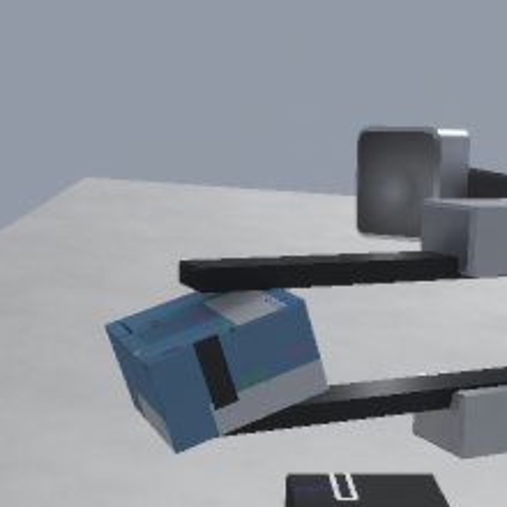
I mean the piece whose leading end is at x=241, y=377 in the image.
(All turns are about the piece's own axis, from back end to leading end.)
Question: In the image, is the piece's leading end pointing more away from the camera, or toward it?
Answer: Toward
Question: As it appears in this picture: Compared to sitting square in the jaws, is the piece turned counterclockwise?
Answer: Yes
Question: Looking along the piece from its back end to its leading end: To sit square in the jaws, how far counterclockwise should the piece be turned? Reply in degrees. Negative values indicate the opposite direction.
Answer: 17.5
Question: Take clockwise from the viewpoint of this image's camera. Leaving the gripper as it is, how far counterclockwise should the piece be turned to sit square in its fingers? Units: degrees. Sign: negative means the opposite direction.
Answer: -17.5
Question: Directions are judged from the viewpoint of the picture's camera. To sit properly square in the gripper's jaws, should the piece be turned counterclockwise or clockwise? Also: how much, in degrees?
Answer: Clockwise, 17.5°
